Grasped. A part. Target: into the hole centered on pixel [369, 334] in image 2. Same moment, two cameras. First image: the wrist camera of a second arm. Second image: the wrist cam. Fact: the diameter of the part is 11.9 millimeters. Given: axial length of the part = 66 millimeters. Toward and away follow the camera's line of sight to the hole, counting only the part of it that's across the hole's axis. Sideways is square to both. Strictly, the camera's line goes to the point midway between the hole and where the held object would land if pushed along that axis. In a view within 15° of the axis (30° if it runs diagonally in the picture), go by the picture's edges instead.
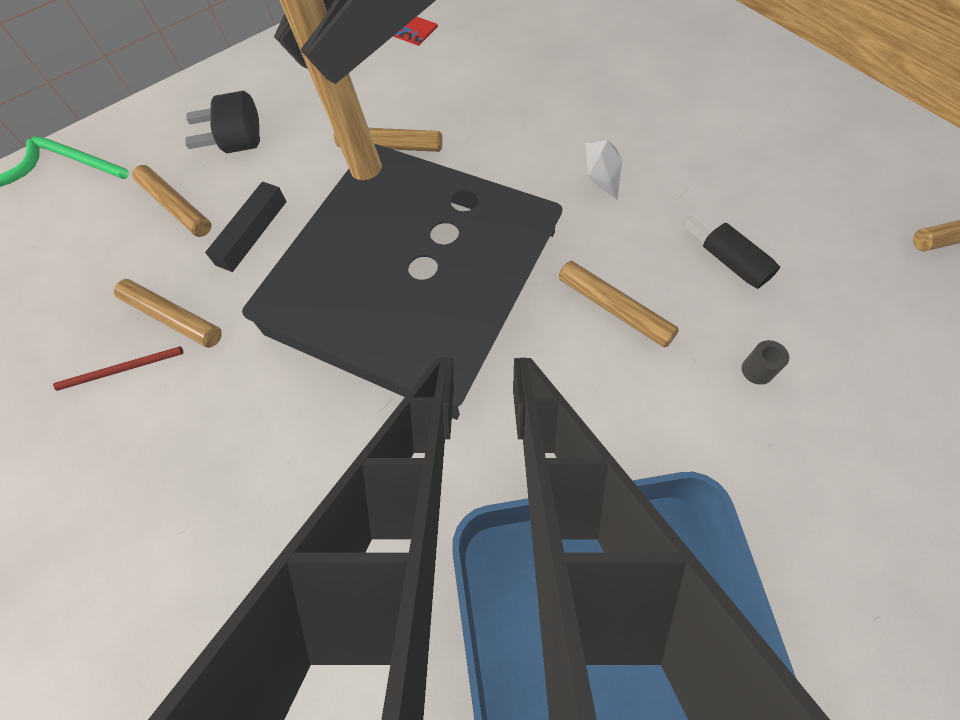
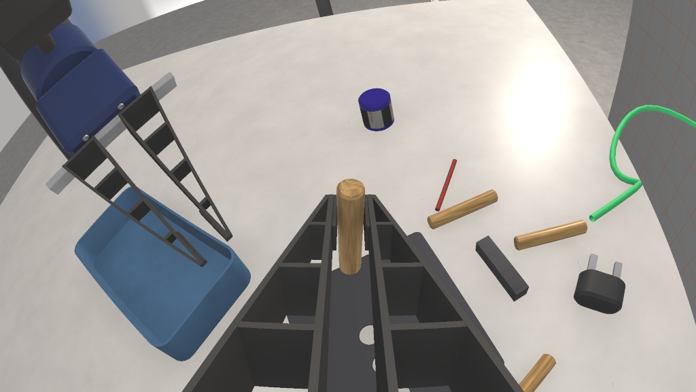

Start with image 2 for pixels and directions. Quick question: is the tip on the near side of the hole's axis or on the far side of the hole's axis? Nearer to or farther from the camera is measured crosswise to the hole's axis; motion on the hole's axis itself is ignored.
Far side
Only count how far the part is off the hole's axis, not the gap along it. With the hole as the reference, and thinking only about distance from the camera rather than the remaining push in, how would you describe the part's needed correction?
Closer to the camera
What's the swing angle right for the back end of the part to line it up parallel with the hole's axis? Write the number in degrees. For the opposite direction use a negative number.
-11
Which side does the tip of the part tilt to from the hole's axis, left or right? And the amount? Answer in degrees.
Left, 11 deg
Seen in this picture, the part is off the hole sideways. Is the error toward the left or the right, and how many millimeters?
Toward the right, 5.8 mm
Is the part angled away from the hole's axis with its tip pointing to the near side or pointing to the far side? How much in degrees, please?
Far side, 6 deg
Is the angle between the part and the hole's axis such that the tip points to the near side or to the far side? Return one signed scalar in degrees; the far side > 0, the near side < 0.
6
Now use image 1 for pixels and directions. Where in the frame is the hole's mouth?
(422, 267)
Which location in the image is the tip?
(367, 172)
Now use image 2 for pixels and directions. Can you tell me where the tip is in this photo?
(350, 266)
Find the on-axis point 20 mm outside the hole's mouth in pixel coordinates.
(364, 323)
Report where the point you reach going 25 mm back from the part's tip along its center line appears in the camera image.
(350, 241)
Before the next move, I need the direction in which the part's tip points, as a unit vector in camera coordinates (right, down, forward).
[0.00, 0.64, 0.77]
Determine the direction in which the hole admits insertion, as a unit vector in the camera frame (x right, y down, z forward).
[0.21, 0.64, 0.74]
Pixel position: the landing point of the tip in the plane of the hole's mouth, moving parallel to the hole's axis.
(371, 316)
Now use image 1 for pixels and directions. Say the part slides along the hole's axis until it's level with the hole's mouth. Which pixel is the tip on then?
(400, 280)
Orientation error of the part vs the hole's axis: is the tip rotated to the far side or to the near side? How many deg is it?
Near side, 11 deg
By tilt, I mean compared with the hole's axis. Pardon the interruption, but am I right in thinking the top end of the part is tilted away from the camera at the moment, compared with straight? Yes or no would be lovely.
Yes
